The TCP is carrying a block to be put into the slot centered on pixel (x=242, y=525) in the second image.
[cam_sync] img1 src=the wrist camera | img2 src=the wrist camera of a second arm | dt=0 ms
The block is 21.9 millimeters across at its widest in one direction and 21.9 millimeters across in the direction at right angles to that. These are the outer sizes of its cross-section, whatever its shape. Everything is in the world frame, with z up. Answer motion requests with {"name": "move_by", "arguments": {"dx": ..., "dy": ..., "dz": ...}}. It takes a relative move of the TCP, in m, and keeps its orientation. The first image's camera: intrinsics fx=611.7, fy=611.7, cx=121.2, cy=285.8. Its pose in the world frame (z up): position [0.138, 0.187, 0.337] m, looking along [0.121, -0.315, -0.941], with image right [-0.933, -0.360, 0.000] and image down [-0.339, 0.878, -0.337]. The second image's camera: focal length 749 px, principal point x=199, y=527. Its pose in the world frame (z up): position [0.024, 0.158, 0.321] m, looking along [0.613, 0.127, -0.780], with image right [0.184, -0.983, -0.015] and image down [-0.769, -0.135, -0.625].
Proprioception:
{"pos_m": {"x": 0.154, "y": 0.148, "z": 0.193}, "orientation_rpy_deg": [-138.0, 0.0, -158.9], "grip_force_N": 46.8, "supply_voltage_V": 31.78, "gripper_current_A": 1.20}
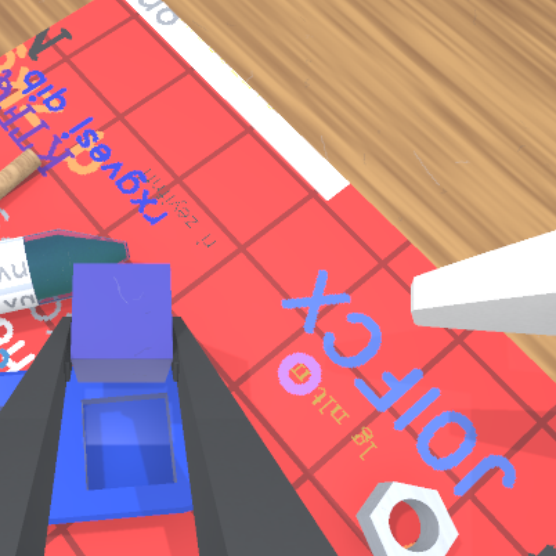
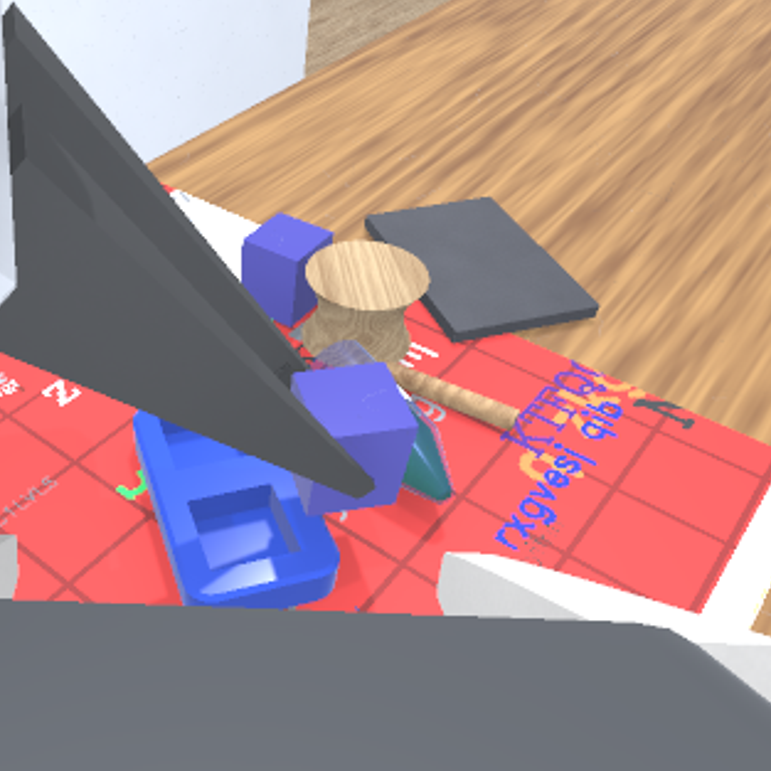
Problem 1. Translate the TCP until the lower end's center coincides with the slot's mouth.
{"name": "move_by", "arguments": {"dx": -0.010, "dy": 0.022, "dz": -0.011}}
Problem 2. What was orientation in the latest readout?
[-138.0, 0.0, -158.9]
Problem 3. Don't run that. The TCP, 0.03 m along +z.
{"name": "move_by", "arguments": {"dx": 0.000, "dy": 0.000, "dz": 0.030}}
